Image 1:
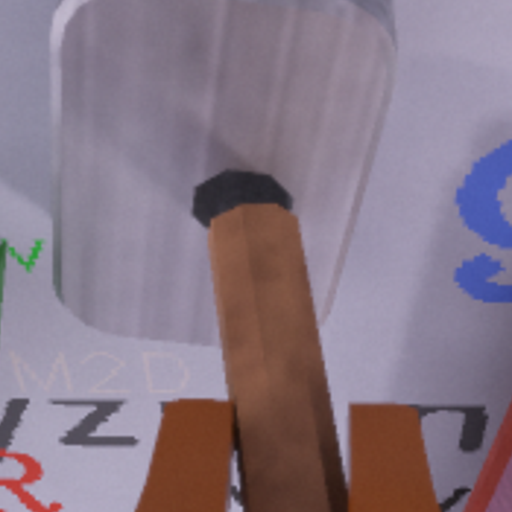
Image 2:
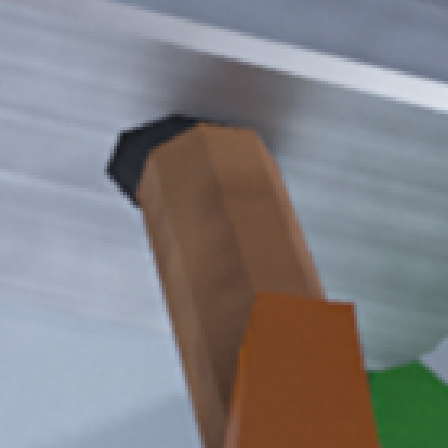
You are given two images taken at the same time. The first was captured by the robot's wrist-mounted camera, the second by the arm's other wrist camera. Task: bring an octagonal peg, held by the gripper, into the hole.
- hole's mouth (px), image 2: (184, 168)
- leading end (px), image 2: (206, 176)
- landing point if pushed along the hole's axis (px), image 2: (207, 161)
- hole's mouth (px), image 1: (242, 207)

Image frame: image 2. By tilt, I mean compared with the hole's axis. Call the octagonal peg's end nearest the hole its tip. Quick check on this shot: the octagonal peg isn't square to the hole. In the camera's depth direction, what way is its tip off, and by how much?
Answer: Away from the camera, 9°

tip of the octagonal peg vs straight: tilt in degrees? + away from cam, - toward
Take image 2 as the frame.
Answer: +9°
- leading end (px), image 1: (251, 226)

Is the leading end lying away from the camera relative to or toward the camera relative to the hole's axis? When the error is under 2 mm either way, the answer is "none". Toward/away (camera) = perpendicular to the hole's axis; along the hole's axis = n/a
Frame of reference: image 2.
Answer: none

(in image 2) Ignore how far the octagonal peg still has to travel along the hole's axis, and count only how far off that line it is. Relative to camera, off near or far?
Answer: Near
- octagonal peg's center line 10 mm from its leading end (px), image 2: (242, 290)
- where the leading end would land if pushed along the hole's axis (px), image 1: (252, 216)
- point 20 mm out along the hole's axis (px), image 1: (229, 381)

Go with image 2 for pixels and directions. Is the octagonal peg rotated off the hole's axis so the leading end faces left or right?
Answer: left

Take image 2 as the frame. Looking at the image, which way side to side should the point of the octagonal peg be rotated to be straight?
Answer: Right
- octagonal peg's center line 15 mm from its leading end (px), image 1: (274, 372)
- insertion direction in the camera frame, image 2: [0.02, -0.73, 0.69]
